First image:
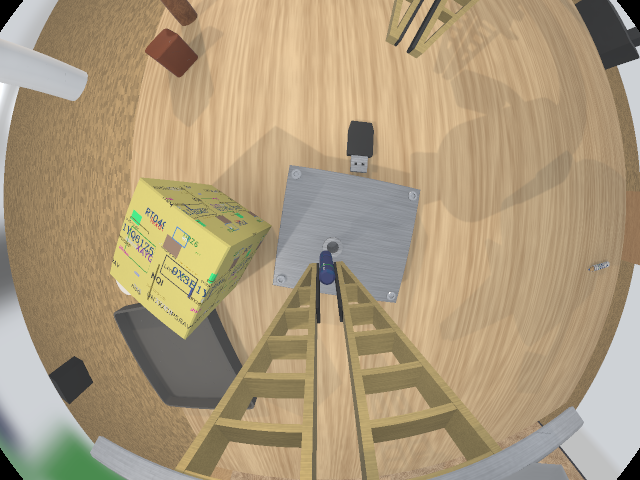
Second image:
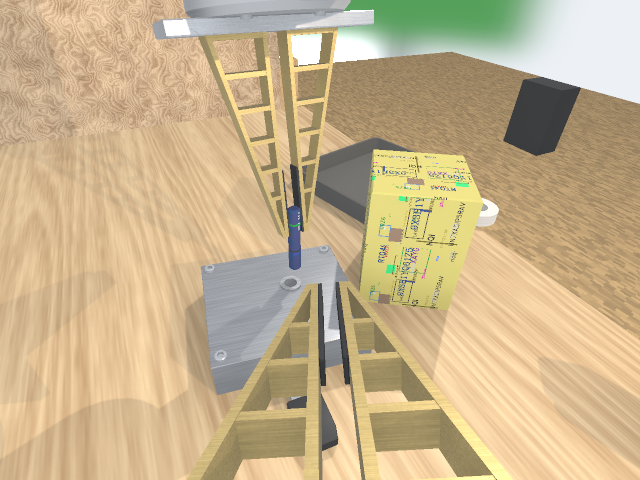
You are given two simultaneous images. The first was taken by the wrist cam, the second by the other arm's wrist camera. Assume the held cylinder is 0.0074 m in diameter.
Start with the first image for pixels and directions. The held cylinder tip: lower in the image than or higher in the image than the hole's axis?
lower
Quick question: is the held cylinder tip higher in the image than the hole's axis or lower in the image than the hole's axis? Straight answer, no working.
lower
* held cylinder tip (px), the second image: (294, 267)
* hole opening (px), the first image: (332, 247)
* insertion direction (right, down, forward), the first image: [0.01, -0.16, 0.99]
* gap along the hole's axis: 8.0 mm
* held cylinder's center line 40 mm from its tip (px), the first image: (327, 275)
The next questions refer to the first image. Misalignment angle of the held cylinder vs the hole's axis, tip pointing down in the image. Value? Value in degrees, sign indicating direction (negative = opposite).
0.0
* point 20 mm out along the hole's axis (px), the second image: (289, 257)
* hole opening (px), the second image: (290, 282)
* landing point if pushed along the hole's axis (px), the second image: (295, 276)
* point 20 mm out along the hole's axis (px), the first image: (334, 254)
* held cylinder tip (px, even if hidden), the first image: (325, 255)
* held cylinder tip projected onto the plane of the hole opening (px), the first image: (325, 253)
